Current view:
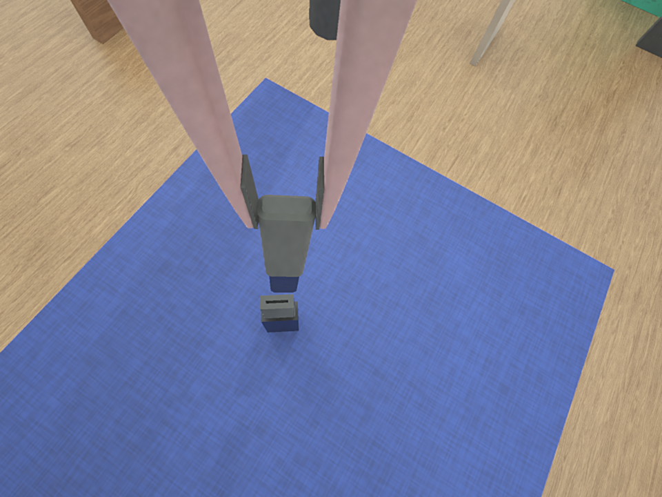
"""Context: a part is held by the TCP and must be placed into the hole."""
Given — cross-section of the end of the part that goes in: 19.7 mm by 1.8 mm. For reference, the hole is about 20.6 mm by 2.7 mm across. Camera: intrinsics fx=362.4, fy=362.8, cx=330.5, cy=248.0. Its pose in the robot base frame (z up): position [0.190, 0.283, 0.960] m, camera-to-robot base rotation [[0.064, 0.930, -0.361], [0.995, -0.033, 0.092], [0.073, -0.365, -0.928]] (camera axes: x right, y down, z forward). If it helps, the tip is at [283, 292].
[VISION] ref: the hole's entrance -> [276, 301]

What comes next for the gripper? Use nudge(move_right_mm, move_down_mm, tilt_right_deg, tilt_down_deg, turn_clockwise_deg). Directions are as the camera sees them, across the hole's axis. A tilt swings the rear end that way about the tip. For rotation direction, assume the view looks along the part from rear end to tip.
nudge(-8.4, -2.7, -3, -2, -2)
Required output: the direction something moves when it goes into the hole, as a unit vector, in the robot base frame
[0.00, 0.00, -1.00]
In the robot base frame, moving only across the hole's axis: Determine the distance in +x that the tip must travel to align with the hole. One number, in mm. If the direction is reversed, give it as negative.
-3.3
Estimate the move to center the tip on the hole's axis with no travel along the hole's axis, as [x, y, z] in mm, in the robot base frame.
[-3.3, -8.2, 0.0]
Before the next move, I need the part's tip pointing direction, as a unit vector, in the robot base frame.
[-0.04, -0.06, -1.00]
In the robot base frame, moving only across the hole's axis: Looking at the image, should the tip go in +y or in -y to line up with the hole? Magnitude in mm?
-y, 8.2 mm
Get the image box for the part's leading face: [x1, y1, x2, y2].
[273, 291, 293, 292]
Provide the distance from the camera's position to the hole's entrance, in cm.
33.7 cm
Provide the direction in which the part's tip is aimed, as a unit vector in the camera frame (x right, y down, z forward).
[-0.13, 0.33, 0.94]
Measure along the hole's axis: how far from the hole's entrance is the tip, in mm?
Can't tell exactly from nearly end-on: roughly 33 to 68 mm. A side view would help.
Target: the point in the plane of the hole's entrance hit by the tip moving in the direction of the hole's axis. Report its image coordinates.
[286, 304]
